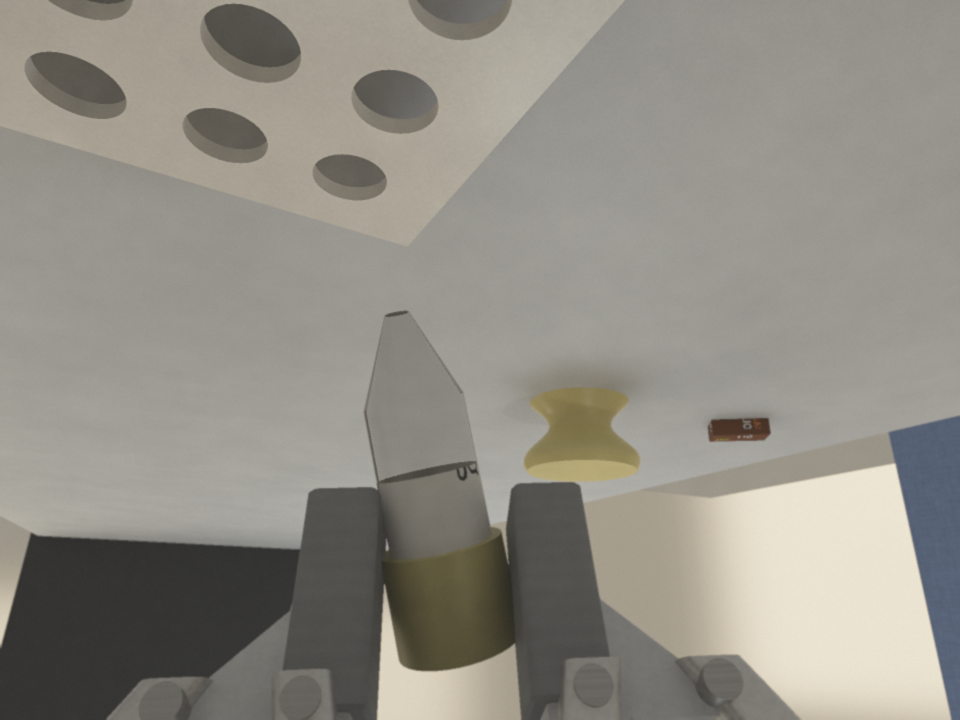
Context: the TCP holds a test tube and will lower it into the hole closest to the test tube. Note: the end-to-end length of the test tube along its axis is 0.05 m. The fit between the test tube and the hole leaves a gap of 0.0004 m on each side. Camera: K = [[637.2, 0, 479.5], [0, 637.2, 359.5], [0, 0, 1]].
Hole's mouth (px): (395, 103)
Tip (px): (396, 313)
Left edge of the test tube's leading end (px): (384, 315)
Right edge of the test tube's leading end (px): (409, 311)
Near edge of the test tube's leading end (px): (397, 311)
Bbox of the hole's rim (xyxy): [351, 70, 438, 133]
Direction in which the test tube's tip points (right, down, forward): [-0.20, -0.98, 0.08]
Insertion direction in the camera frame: [0.02, -0.93, 0.36]
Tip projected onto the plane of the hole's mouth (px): (413, 86)

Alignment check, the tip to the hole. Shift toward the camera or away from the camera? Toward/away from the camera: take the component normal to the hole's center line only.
Away

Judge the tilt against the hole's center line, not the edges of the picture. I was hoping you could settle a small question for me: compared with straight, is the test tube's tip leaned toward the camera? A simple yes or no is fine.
Yes

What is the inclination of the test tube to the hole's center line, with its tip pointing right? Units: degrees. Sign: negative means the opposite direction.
-15

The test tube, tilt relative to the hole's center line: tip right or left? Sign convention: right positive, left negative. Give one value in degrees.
-15
